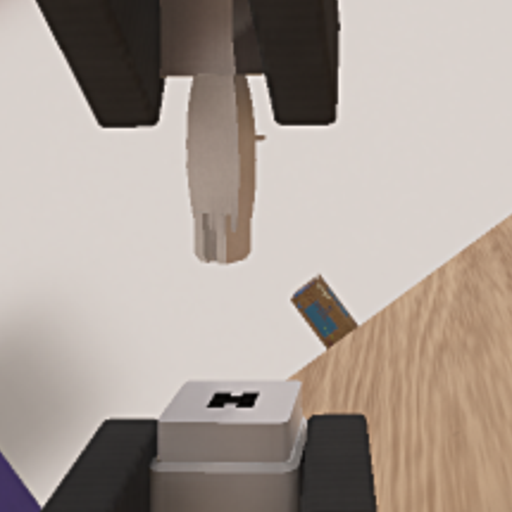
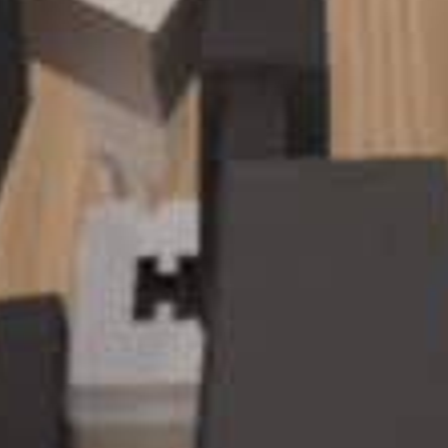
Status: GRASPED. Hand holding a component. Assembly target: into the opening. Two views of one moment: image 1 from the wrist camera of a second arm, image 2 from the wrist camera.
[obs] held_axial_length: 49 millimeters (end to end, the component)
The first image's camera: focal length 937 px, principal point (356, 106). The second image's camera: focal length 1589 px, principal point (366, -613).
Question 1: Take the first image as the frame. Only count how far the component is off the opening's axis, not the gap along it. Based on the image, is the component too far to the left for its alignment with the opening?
Yes
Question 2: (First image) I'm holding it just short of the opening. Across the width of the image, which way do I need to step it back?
To the right.
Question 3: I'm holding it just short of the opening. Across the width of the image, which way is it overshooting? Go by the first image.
To the left.
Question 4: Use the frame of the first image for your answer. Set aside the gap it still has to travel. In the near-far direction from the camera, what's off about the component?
It's too far from the camera.
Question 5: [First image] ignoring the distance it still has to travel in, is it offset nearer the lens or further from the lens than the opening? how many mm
further from the lens, 0.8 mm
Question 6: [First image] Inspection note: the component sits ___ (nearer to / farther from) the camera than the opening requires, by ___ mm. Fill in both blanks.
Farther from, 0.8 mm
